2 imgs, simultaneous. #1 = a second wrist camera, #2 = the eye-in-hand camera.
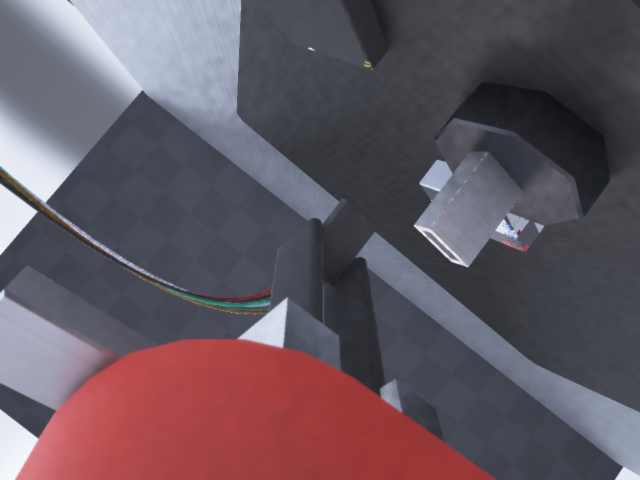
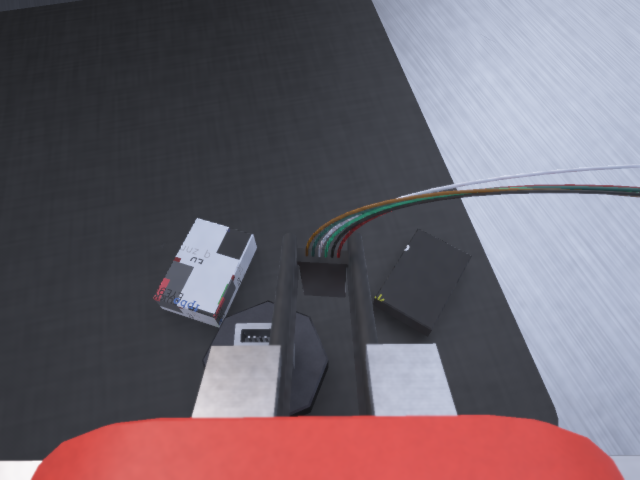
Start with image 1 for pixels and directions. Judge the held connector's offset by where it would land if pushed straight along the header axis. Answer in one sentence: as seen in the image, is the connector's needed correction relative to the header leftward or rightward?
Its needed correction is rightward.

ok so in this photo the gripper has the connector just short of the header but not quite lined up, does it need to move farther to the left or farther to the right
farther to the right

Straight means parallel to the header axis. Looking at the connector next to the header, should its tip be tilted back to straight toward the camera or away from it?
Its tip should be tilted back away from the camera.

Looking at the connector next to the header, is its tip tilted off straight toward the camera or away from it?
Its tip is tilted off toward the camera.

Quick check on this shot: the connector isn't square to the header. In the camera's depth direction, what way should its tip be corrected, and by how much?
Away from the camera, 4°

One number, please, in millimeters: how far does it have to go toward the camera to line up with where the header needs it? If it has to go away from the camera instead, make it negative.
+2 mm

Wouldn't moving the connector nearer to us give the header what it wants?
Yes

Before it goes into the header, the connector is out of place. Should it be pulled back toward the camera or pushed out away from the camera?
Pulled back
